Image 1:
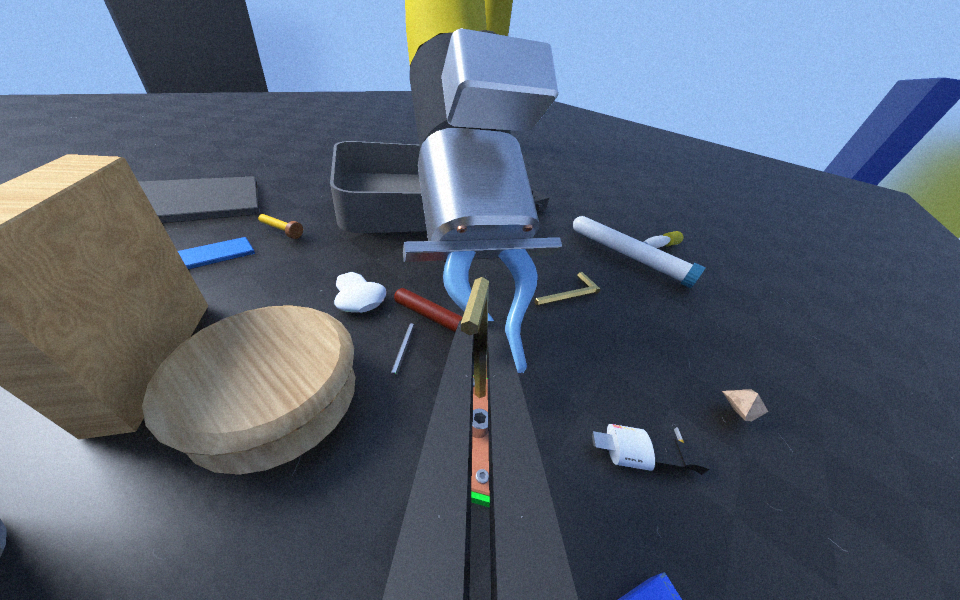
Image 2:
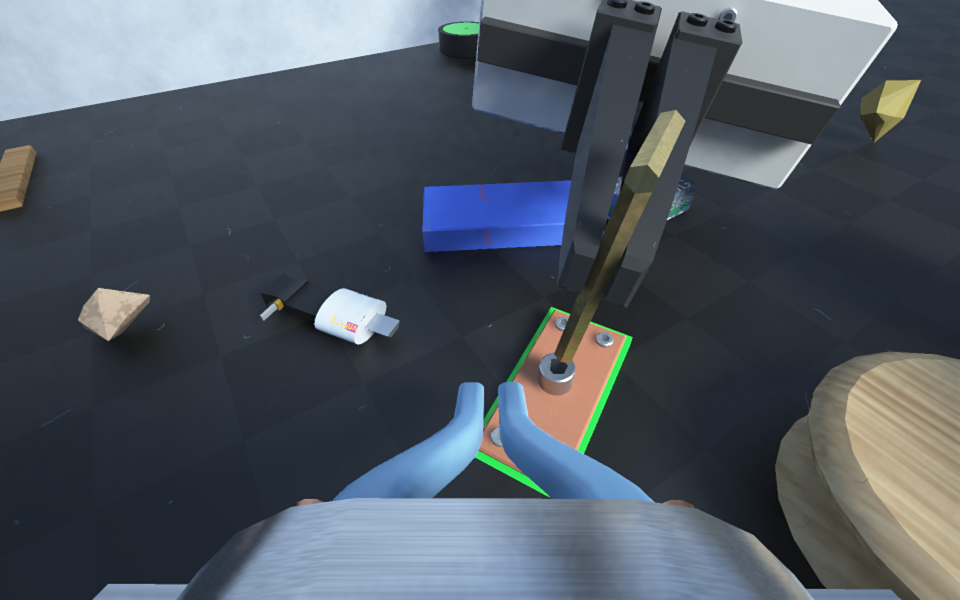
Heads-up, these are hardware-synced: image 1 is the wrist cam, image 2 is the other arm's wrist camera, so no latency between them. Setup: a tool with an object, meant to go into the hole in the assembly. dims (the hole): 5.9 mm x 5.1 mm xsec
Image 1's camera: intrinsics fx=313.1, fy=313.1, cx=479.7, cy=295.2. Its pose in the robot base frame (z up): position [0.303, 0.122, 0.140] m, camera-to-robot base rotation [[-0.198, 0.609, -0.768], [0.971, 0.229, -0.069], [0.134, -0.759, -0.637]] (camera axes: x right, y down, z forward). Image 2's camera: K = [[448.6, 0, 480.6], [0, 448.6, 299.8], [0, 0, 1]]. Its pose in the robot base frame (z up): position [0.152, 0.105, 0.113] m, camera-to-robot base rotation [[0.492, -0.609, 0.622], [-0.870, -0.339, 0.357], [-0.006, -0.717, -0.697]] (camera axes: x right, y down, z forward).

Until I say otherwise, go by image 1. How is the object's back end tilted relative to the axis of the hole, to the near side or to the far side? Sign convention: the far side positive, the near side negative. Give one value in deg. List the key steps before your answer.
If it were straight, the object would be seen about 38° from end-on
It's seen about 36° from end-on
Its back end leans 38 - 36 = 2° to the near side, so its leading end points to the far side
Answer: -2

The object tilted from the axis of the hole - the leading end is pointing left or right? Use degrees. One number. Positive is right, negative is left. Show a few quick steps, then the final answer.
Leading end at [480, 393]
50 mm back along its center line: [480, 300]
If it were straight, that would be at [502, 300]
The difference has a component of 21.4 px left
At about 3.0 px/mm, that's 21.4 / 3.0 = 7.1 mm
Its back end leans asin(7.1 / 50) = 8° that way, so its leading end points right
Answer: 8

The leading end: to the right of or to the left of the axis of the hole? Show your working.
Leading end at [480, 393], hole at [480, 417]
Gap along the axis ≈ 11.6 mm
Pushed straight in, it lands at [476, 409]
Its miss has a component of 5.3 px left
Scale that way ≈ 2.27 px/mm
Offset = 5.3 / 2.27 = 2.3 mm
Answer: Left

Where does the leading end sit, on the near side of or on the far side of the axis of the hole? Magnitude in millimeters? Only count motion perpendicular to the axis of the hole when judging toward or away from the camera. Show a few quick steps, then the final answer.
Image 1: leading end at [480, 393], hole at [480, 417]
Image 2: leading end at [563, 355], hole at [557, 366]
Let g be the gap along the axis, d the offset away from image 1's camera, and s the offset to the right in image 1
s ≈ -2.4 mm
In image 1 it looks 9.5 mm out along the axis: 0.56 g + 0.83 d + 0.01 s = 9.5
In image 2 it looks 3.1 mm out along the axis: 0.56 g - 0.79 d + 0.24 s = 3.1
Solving: g = 11.7 mm, d = 3.6 mm
Answer: Far side, 3.6 mm
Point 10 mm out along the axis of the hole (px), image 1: [483, 404]
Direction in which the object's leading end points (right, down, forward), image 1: [0.00, 0.80, 0.59]
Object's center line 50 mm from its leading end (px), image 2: [634, 195]
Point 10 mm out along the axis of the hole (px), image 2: [560, 344]
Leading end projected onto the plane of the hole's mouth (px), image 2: [560, 379]

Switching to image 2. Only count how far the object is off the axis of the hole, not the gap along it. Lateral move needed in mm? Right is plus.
-1.2 mm
